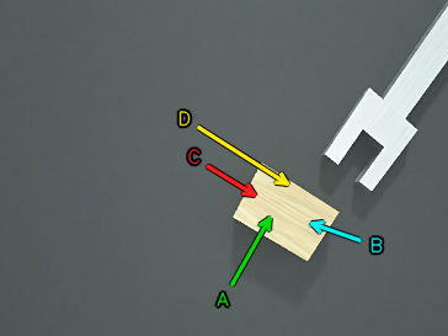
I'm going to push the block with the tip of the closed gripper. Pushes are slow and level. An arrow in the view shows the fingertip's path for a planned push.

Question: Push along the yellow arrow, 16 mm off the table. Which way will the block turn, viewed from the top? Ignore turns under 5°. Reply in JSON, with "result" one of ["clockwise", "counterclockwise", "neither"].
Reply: {"result": "clockwise"}
